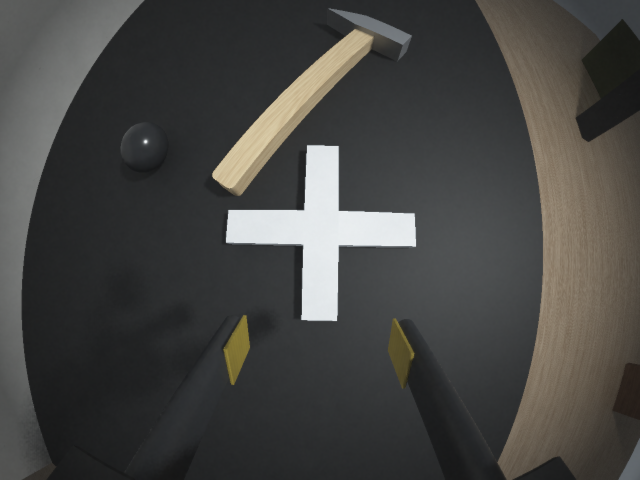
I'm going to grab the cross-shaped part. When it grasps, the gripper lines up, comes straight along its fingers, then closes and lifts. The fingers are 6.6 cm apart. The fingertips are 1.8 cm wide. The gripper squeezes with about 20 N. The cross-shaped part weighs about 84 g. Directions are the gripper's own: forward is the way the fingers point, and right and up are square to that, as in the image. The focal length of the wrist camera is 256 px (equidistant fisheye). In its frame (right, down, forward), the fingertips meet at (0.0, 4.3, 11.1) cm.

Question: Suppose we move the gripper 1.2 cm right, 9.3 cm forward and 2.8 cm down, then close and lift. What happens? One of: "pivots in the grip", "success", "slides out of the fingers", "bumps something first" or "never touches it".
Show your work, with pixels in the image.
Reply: Open fingertips: (294, 303) and (373, 303)
Their height above the table: 1.0 cm
Way in: clear.
The fingers overlap it by 0.4 cm from their tips.
Width at the pads: 3.0 cm
Once gripped, the pads press on it about 10° from head-on.
Weight: about 84 g
Center of mass: (321, 228)
The pads can hold that.
Answer: success

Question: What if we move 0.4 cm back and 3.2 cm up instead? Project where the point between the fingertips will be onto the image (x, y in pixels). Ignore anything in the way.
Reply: (320, 272)

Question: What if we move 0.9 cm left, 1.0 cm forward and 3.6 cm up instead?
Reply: (299, 253)

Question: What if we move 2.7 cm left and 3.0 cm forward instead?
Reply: (271, 304)

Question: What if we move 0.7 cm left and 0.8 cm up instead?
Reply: (302, 320)

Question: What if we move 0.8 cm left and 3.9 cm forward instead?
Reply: (307, 299)

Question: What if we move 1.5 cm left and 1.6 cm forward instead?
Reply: (289, 318)

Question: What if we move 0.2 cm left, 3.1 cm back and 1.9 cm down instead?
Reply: (312, 413)

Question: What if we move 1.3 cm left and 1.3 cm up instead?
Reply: (290, 310)
